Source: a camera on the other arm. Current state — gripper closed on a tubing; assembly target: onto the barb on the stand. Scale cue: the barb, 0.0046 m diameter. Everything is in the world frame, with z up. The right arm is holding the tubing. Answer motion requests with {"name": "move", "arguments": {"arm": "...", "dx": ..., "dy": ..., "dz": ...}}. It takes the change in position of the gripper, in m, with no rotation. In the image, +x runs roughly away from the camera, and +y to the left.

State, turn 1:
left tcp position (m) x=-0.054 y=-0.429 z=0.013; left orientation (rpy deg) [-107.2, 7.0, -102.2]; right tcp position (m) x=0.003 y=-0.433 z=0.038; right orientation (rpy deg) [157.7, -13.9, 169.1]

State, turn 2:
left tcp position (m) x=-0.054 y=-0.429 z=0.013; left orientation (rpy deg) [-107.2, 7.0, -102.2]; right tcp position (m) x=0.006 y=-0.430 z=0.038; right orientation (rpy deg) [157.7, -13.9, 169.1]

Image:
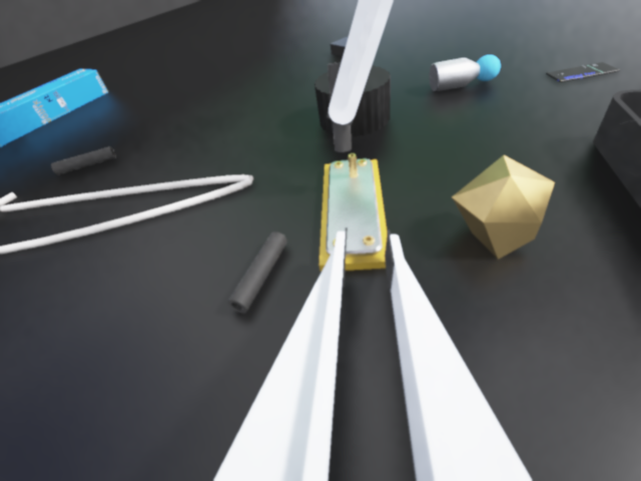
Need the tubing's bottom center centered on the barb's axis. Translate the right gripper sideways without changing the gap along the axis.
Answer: {"name": "move", "arguments": {"arm": "right", "dx": -0.001, "dy": -0.004, "dz": 0.000}}
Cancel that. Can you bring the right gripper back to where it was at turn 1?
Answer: {"name": "move", "arguments": {"arm": "right", "dx": -0.003, "dy": -0.003, "dz": 0.000}}
